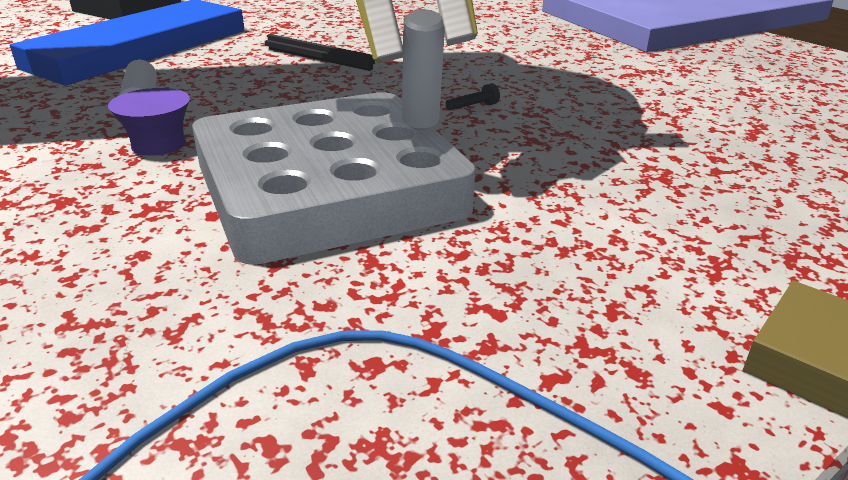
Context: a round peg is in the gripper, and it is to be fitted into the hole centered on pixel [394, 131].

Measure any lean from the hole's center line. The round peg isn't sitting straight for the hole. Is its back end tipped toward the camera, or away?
Toward
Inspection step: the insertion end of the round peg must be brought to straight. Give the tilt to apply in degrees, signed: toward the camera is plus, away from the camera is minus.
12.4°
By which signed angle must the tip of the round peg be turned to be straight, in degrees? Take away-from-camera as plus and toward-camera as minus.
-12.4°
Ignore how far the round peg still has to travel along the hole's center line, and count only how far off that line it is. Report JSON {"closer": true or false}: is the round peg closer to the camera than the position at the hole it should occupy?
{"closer": false}
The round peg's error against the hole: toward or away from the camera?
Away
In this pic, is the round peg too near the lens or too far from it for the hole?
Too far
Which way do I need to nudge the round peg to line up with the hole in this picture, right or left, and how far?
Left, 11.1 mm
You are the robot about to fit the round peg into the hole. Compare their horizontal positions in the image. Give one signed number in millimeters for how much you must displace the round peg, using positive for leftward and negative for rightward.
+11.1 mm
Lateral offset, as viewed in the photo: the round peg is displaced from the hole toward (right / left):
Right
